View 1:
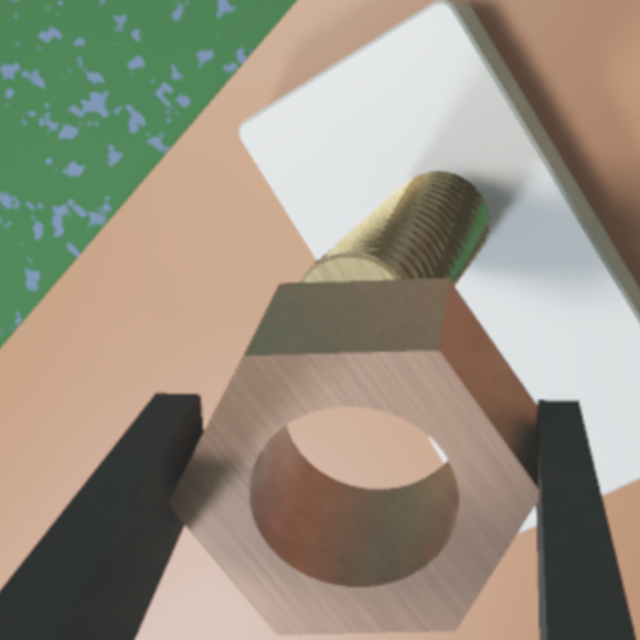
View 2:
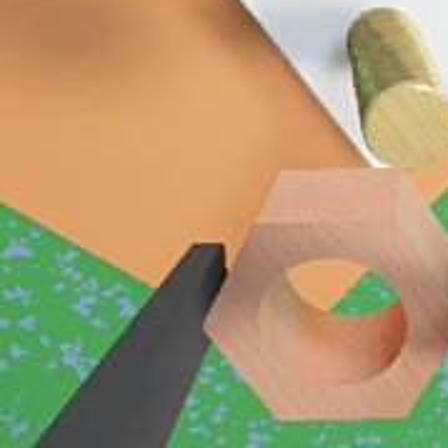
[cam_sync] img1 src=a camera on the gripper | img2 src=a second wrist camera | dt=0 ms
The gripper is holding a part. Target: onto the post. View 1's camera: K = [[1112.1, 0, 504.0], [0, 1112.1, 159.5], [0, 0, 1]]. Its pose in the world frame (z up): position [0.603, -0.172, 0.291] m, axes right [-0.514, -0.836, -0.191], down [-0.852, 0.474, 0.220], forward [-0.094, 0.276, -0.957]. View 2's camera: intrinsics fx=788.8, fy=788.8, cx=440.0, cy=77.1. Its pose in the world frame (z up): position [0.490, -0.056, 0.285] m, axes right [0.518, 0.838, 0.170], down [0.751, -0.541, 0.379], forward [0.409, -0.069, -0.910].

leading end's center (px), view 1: (375, 409)
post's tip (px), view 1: (353, 315)
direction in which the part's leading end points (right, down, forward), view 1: [0.01, -0.31, 0.95]
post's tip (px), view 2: (410, 128)
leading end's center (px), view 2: (348, 260)
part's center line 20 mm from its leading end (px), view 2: (333, 323)
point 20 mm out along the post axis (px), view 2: (422, 168)
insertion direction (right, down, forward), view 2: [-0.17, -0.38, 0.91]
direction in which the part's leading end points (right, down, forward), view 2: [0.01, -0.31, 0.95]
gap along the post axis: 44.8 mm
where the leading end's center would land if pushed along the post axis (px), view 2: (336, 151)
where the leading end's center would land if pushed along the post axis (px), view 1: (452, 297)

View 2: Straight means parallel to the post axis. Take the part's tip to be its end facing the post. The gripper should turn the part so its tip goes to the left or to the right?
So the tip goes to the left.

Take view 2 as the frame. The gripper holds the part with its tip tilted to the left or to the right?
The tip is tilted to the right.

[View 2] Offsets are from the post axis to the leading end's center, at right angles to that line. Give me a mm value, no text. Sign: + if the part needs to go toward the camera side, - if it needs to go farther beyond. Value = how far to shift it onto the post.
1.9

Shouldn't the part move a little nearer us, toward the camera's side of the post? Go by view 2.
Yes

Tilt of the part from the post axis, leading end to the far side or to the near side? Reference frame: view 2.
far side

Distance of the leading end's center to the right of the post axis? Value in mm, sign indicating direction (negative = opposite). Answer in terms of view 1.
18.2

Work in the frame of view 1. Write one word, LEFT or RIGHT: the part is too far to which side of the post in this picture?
RIGHT

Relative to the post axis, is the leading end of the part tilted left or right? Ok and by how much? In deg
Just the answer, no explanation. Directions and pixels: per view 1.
left, 10°

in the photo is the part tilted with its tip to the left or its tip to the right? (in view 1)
left
